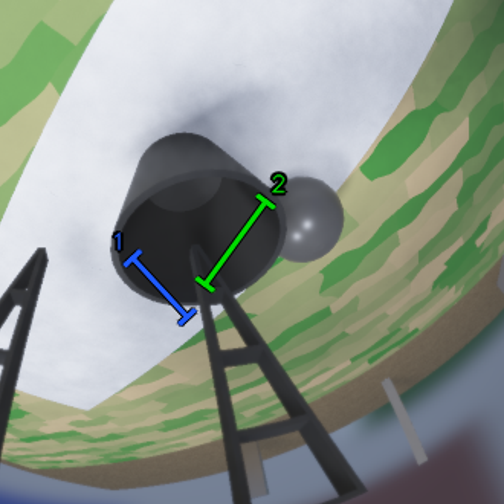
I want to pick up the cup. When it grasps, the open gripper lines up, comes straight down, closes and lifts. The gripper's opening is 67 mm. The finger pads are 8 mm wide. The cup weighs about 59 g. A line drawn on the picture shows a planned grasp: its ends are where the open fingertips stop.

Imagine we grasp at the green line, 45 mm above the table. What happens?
A finger hits the cup on the way in.
